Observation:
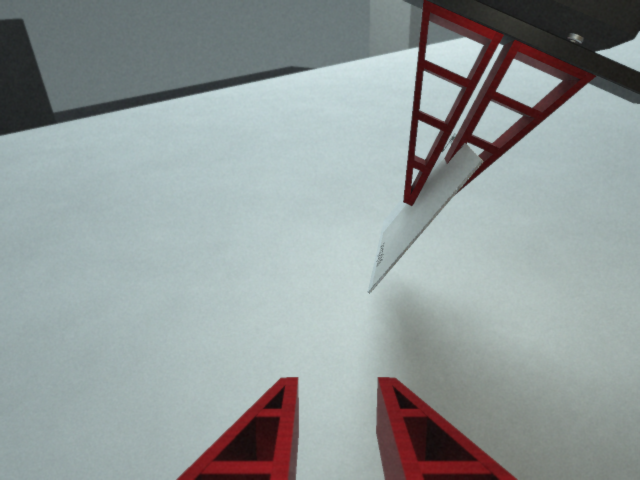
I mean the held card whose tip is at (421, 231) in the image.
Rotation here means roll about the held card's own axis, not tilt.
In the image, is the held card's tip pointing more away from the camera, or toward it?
toward
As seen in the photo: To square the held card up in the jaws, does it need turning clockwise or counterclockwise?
counterclockwise
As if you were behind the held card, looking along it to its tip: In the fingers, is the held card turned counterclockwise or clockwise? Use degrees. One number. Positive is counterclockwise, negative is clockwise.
12
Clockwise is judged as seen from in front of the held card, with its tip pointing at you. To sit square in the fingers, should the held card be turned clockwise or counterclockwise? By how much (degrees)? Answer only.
12° counterclockwise
